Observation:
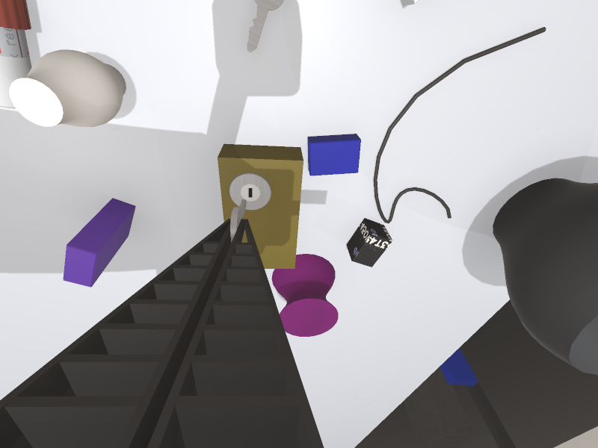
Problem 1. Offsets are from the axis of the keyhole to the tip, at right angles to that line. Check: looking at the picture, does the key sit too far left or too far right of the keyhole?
Too far left
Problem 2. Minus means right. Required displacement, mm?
-2.5 mm
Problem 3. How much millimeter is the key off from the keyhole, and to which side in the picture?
2.5 mm to the left
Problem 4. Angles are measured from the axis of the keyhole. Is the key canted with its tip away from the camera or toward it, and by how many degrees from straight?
Tip away from the camera, 6.9°
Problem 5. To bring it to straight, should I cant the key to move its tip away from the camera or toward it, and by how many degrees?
Tip toward the camera, 6.9°
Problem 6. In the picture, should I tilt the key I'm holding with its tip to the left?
Yes
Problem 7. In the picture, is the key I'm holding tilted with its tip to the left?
No
